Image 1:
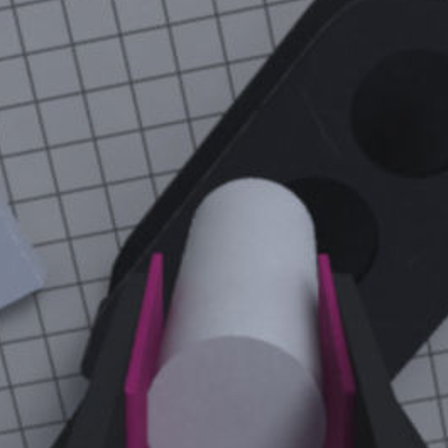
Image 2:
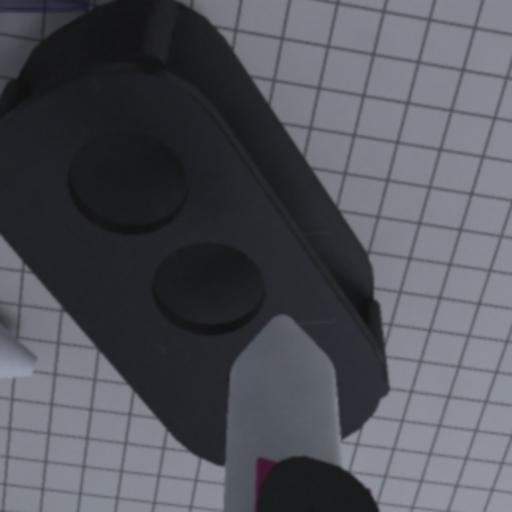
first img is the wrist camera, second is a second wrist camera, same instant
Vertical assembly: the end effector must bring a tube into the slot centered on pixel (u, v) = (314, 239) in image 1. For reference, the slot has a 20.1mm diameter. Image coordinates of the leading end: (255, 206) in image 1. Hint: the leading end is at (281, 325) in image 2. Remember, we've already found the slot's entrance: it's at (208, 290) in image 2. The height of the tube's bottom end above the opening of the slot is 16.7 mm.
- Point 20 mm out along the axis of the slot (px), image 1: (322, 284)
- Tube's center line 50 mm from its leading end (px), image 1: (241, 349)
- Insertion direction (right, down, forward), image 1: [0.02, -0.21, 0.98]
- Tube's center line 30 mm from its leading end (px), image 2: (283, 450)
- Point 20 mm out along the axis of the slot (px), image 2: (201, 362)
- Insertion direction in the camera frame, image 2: [-0.03, -0.51, 0.86]
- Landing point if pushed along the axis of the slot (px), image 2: (282, 266)
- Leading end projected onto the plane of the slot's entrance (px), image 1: (253, 175)
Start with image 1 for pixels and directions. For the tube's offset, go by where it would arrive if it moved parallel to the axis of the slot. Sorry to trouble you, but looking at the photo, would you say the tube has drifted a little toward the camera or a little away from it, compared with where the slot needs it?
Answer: toward
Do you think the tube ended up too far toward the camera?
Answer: Yes
